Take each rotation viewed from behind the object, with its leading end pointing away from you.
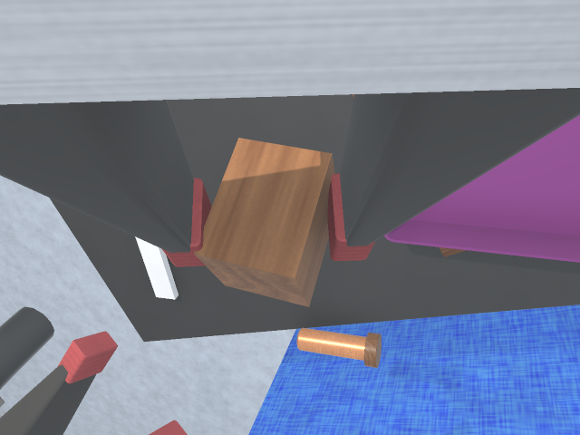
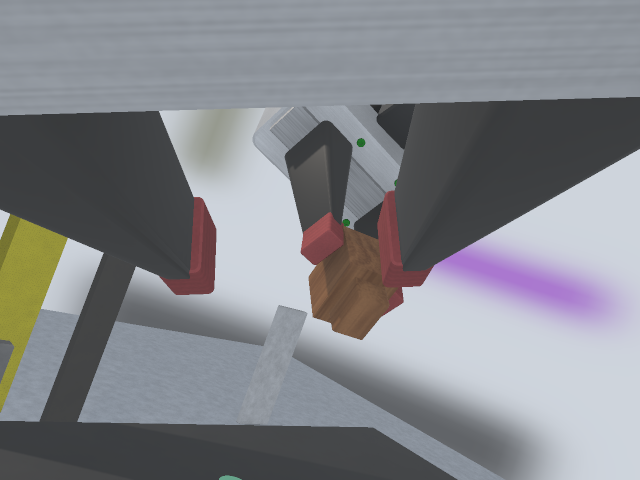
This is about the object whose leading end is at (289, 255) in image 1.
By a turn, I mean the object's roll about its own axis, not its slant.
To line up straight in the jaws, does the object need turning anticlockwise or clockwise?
Anticlockwise
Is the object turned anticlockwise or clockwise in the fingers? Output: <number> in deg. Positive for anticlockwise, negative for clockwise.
-19
